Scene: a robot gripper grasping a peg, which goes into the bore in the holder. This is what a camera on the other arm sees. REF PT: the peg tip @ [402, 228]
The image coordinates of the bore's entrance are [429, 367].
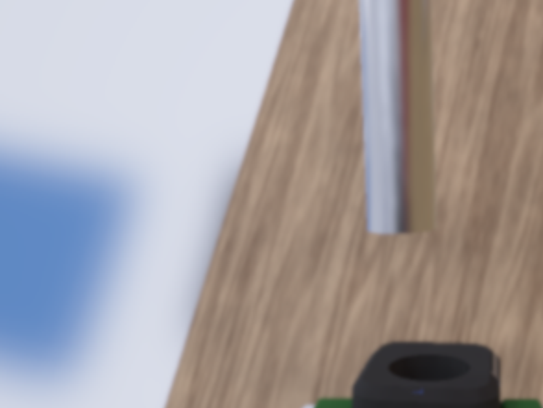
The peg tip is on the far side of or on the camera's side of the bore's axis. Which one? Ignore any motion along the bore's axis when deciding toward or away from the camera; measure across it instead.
Far side
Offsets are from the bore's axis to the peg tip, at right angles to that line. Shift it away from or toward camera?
Toward
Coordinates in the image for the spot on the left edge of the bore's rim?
[388, 367]
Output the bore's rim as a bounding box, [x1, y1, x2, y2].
[388, 354, 469, 381]
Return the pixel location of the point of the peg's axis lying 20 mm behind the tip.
[398, 105]
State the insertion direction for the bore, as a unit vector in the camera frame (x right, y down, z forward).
[-0.01, 1.00, 0.09]
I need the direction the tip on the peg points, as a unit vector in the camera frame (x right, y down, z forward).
[0.02, 0.99, 0.11]
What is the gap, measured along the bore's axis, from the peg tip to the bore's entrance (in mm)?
22.3
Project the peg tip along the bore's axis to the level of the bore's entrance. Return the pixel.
[402, 361]
